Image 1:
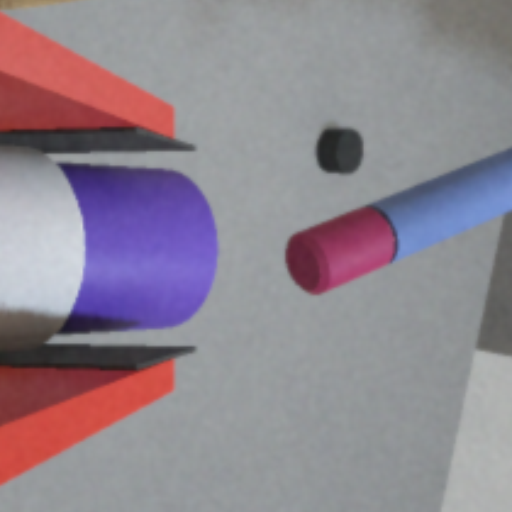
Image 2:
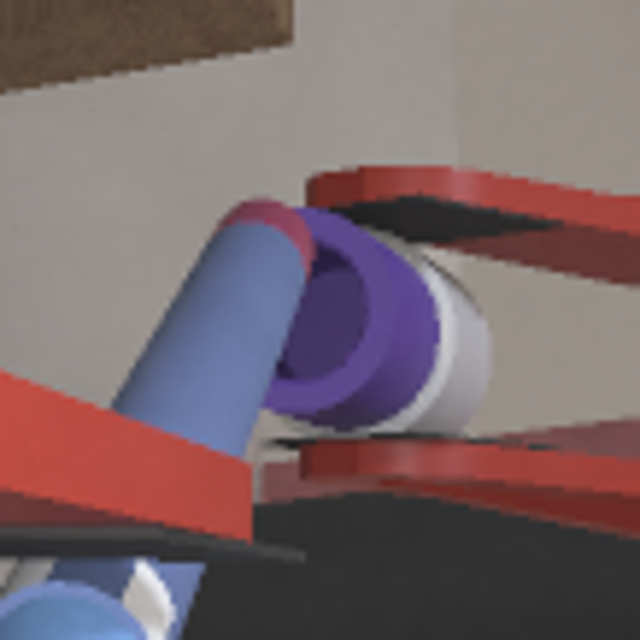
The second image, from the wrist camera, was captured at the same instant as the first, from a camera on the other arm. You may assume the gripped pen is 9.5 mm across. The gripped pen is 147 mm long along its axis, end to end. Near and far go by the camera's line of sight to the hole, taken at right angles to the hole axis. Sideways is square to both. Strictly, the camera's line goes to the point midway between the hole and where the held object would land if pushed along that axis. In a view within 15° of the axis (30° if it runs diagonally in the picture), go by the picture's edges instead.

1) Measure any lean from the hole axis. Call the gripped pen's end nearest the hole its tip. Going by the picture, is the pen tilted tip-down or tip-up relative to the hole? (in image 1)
tip-down

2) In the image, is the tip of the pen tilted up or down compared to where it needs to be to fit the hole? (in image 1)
down

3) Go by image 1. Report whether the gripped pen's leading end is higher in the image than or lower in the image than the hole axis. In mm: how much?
lower, 2.5 mm

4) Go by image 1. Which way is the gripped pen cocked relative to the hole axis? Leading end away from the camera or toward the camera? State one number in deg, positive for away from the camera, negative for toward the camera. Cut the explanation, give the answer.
+11

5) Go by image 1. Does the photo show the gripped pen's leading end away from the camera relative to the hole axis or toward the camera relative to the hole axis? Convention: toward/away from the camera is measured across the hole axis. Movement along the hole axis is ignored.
toward

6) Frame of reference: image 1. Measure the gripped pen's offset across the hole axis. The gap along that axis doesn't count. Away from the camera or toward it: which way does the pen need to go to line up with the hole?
away
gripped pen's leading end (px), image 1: (302, 266)
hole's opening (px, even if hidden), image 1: (161, 248)
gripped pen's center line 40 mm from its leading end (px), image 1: (487, 188)
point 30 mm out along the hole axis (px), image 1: (309, 248)
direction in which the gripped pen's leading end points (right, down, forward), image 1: [-0.79, 0.31, -0.53]
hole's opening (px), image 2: (296, 310)
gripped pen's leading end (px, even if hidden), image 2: (263, 248)
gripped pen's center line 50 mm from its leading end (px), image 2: (213, 355)
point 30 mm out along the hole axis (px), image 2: (212, 267)
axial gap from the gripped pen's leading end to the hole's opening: 24.5 mm
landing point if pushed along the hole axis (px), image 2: (327, 285)
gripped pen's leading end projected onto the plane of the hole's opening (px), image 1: (178, 268)

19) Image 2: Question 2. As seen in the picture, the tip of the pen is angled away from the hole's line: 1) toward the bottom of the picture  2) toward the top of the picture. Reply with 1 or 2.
2
